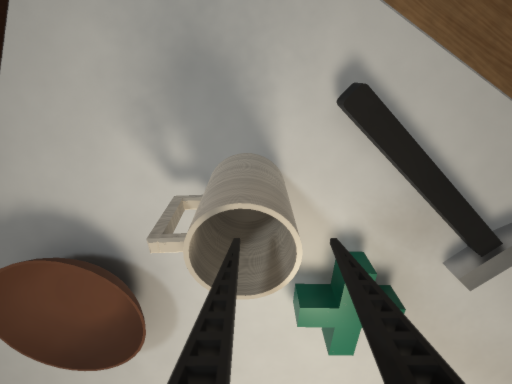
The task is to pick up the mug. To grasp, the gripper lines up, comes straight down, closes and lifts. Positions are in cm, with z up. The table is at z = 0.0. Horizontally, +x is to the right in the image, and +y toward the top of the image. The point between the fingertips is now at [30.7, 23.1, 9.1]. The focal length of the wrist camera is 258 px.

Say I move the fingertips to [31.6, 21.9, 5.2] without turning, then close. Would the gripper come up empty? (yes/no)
no

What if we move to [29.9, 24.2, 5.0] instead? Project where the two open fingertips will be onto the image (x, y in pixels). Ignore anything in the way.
[231, 198] and [306, 198]

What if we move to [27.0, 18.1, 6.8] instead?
[196, 275] and [268, 274]

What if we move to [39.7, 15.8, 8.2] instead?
[355, 309] and [427, 309]

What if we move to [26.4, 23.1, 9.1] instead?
[172, 240] and [262, 240]
